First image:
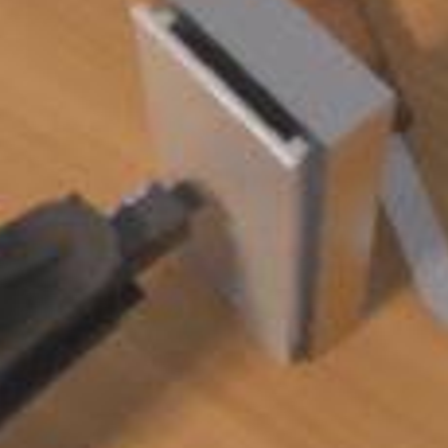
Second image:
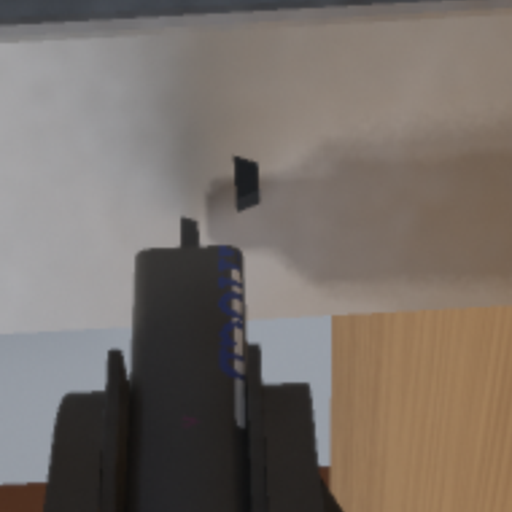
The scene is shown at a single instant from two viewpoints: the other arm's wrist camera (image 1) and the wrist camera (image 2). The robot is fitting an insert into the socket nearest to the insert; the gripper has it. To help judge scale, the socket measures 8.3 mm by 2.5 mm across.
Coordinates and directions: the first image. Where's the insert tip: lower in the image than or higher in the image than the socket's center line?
Higher
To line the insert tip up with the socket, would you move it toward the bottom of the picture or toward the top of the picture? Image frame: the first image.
Down
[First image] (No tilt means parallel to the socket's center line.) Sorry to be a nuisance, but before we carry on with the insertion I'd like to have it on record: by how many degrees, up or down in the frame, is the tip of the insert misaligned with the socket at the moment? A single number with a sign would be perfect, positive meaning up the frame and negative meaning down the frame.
-2°
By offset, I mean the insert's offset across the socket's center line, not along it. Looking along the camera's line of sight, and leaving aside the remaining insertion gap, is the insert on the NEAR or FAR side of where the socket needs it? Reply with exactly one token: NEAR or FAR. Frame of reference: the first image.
NEAR
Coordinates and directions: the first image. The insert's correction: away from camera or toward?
Away from the camera.
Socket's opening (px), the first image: [224, 212]
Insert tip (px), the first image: [197, 191]
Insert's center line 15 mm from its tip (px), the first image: [137, 234]
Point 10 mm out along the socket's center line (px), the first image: [186, 241]
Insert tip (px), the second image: [191, 237]
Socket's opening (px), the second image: [247, 184]
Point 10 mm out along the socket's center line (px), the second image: [251, 257]
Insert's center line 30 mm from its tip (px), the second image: [191, 497]
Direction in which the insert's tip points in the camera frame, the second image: [-0.03, -0.81, 0.58]
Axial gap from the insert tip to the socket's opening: 3 mm
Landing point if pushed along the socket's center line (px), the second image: [191, 217]
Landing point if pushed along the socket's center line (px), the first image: [208, 183]
